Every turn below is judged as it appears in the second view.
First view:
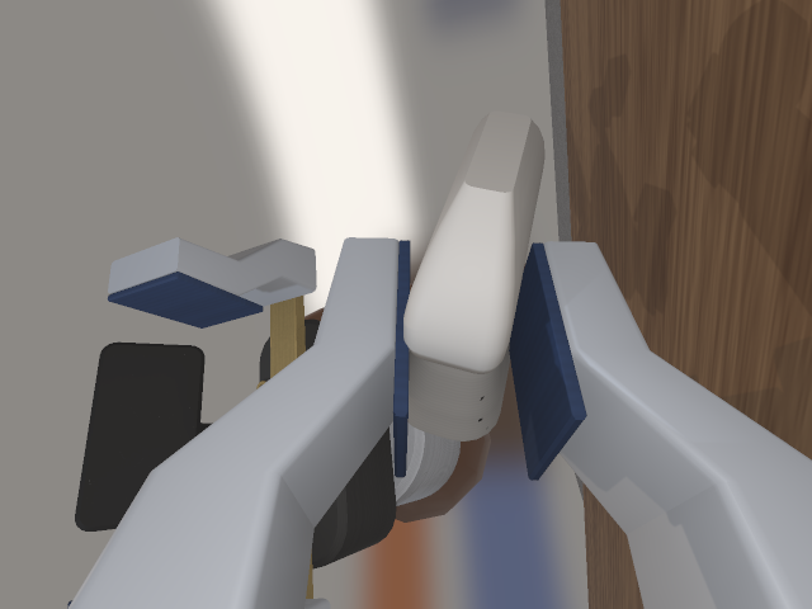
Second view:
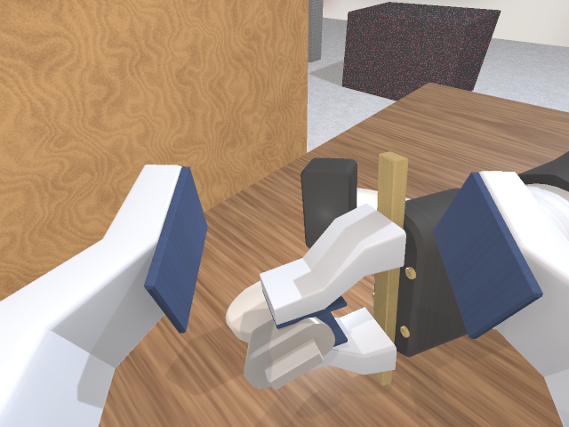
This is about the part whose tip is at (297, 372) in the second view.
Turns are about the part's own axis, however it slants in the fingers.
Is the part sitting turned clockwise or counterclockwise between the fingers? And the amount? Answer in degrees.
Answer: 16.2° counterclockwise
